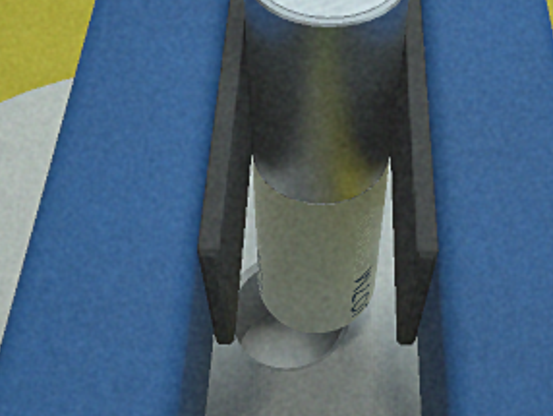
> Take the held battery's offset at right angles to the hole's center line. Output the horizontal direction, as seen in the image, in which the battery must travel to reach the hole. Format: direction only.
left
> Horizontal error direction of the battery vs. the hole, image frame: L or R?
R
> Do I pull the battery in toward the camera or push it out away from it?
Push it out away from the camera, 1 mm.
